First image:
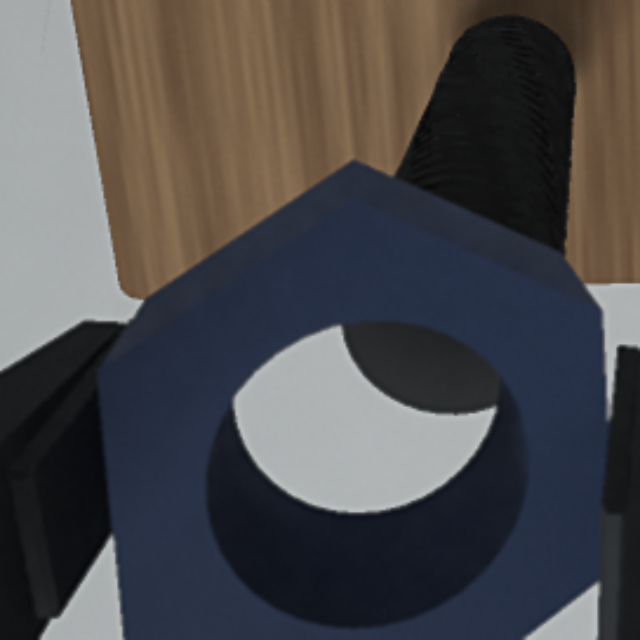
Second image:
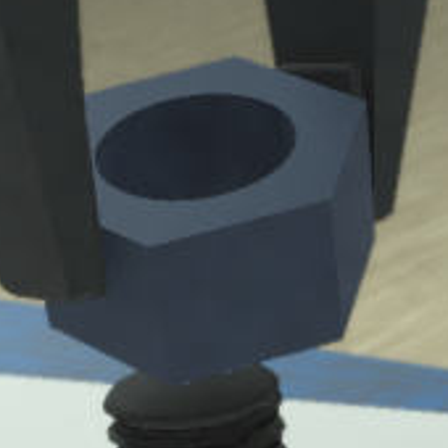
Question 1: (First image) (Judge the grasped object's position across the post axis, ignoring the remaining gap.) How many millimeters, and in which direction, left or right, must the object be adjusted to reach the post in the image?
4.7 mm, right
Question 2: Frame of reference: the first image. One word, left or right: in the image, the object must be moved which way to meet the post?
right
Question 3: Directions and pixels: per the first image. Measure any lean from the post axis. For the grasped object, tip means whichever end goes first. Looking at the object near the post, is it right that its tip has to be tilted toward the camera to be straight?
Yes
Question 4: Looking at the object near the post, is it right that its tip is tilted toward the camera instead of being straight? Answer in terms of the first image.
No
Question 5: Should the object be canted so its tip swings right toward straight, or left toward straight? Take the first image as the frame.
Right
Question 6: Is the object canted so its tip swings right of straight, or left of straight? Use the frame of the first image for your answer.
Left
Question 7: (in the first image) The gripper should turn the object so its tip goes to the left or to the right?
So the tip goes to the right.
